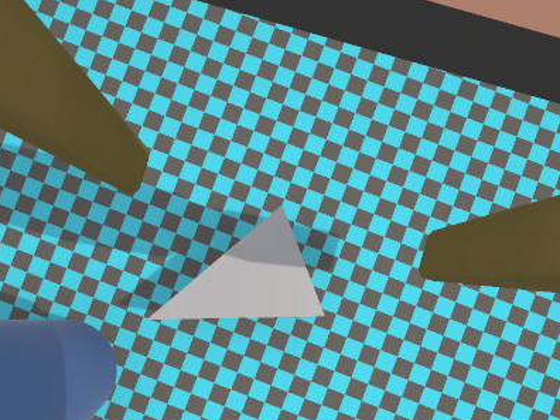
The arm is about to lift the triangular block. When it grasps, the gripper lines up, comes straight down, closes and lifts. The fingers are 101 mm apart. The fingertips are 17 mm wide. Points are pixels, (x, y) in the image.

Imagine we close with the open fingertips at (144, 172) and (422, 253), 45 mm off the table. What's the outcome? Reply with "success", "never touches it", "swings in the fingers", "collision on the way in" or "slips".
never touches it
